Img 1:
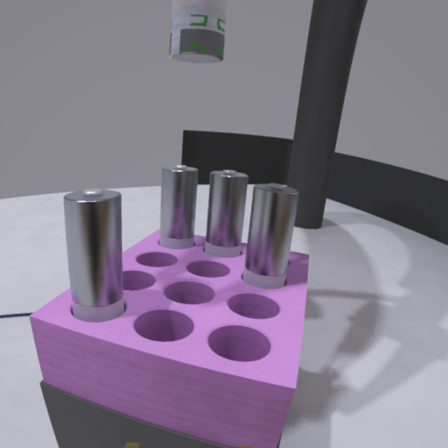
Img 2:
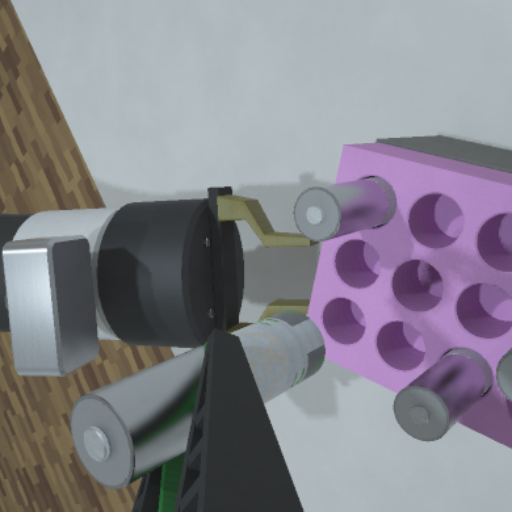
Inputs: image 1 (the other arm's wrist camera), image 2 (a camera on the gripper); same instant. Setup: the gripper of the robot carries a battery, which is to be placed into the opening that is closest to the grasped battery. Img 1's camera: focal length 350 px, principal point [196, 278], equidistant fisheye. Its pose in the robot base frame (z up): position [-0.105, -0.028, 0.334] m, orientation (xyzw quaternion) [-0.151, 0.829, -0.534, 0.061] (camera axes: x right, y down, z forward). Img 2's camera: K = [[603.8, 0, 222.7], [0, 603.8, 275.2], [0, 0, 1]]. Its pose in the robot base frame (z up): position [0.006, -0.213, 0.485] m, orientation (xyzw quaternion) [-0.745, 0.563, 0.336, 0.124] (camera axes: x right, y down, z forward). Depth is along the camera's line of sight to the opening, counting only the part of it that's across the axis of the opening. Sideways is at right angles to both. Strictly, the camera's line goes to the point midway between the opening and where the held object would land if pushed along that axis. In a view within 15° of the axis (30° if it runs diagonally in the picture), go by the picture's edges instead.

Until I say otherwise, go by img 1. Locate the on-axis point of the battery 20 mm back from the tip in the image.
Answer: [199, 6]
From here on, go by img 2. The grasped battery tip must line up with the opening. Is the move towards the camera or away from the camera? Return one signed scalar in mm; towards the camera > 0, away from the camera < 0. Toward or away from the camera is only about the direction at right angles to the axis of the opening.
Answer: -4
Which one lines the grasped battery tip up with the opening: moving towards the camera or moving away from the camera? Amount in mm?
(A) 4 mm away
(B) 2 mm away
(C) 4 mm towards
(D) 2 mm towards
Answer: A
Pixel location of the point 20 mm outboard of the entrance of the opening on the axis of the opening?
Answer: [393, 298]
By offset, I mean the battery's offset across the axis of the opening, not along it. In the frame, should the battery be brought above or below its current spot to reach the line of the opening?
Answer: Below
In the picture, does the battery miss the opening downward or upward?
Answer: It misses upward in the picture.
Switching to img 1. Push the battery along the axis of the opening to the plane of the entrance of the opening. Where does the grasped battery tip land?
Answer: [183, 287]
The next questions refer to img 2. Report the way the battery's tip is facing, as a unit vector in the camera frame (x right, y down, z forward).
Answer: [0.64, -0.19, 0.74]
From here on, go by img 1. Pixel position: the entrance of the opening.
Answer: [189, 291]
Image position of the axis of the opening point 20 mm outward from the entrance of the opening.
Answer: [192, 241]
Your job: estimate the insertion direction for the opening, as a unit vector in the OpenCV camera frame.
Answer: [-0.06, 0.90, 0.42]
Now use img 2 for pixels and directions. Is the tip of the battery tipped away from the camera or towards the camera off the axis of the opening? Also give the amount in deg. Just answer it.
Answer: 0°
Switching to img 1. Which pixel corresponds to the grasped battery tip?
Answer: [196, 58]
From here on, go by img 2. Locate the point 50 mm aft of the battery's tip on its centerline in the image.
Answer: [158, 412]
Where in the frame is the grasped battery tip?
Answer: [295, 343]
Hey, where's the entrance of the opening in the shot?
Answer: [416, 286]
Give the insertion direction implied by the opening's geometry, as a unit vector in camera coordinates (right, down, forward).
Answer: [0.64, -0.19, 0.74]
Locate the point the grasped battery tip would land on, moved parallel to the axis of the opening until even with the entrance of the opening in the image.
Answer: [423, 279]
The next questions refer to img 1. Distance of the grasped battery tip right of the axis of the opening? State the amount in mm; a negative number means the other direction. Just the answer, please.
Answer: -3
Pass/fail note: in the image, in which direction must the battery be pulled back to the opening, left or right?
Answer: Right
